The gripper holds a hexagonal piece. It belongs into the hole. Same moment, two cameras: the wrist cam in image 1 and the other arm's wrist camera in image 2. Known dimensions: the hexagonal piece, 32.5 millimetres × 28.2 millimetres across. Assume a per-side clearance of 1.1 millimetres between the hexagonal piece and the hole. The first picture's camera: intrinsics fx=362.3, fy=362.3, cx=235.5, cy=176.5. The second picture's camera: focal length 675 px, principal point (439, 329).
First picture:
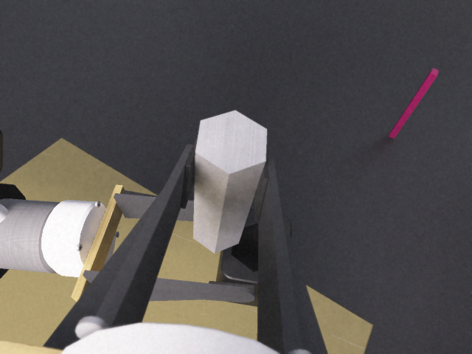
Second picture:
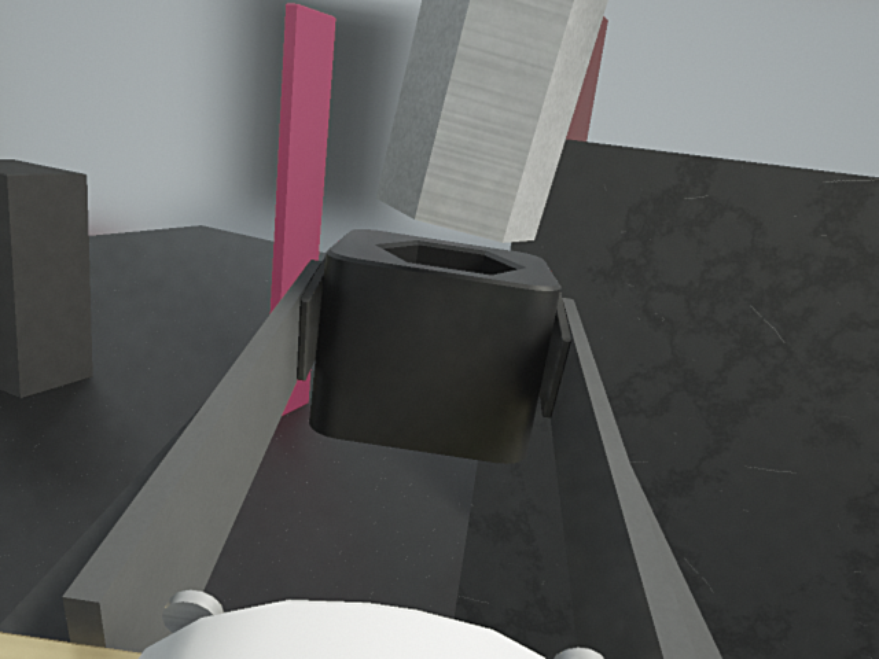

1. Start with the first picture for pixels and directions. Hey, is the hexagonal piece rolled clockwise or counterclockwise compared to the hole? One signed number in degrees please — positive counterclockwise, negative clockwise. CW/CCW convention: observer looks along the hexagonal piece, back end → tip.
3
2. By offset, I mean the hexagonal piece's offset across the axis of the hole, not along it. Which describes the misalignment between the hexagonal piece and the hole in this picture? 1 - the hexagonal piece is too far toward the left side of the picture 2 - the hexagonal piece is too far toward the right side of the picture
1
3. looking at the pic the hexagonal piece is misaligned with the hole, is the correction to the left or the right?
to the right
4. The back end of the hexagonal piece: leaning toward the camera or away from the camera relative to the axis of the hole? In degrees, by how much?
Toward, 6°
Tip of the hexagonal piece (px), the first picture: (217, 228)
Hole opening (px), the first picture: (256, 245)
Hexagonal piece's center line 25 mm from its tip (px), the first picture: (220, 211)
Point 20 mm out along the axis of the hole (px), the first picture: (262, 230)
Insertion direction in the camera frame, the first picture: [-0.14, 0.60, 0.79]
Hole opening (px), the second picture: (450, 256)
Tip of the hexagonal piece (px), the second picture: (455, 219)
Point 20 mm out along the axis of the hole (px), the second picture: (463, 172)
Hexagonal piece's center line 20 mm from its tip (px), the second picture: (483, 117)
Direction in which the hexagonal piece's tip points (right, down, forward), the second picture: [-0.26, 0.92, 0.29]
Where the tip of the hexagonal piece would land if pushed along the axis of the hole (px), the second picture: (446, 279)
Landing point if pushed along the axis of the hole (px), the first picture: (215, 237)
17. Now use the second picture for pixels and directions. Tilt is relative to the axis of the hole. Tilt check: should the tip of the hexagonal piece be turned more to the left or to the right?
right
